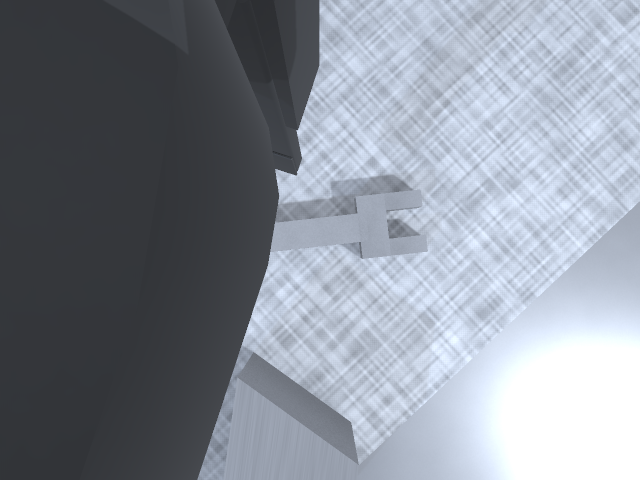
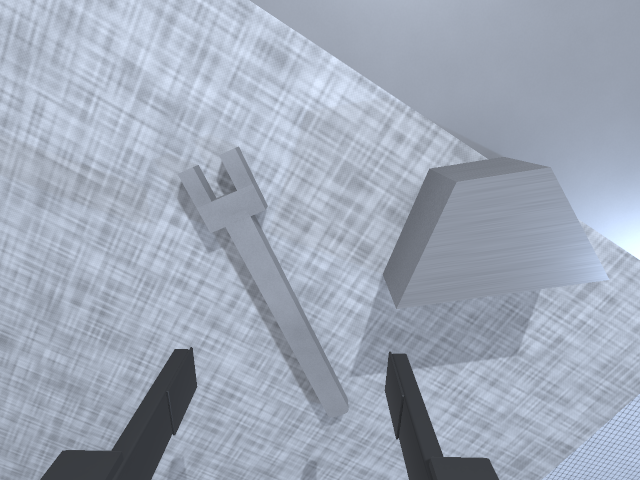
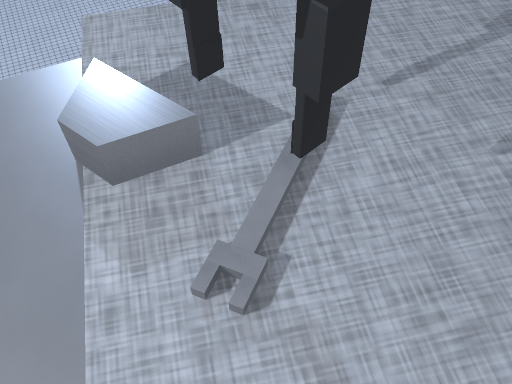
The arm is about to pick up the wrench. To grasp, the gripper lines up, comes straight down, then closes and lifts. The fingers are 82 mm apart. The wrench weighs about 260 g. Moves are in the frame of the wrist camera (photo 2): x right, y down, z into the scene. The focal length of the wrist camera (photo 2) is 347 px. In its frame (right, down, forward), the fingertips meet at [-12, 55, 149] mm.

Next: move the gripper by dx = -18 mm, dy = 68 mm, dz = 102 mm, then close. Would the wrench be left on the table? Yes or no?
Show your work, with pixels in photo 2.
Open fingertips: [220, 409] and [333, 411]
Their height above the table: 5 mm
Way in: a finger hits the wrench at [334, 416].
Answer: Yes

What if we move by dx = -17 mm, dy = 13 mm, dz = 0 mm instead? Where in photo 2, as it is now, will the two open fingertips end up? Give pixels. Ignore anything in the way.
[155, 396] and [346, 400]

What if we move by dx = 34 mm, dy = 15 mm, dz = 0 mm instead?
[275, 402] and [466, 406]

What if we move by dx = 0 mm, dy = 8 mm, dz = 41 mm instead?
[222, 354] and [372, 357]

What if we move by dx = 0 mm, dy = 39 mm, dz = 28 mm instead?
[215, 423] and [376, 426]

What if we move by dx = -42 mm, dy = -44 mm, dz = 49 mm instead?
[152, 258] and [296, 261]

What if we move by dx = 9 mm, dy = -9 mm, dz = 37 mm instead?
[236, 324] and [389, 328]

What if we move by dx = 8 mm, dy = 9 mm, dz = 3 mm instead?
[217, 384] and [404, 387]

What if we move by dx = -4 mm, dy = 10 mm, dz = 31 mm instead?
[208, 364] and [367, 368]
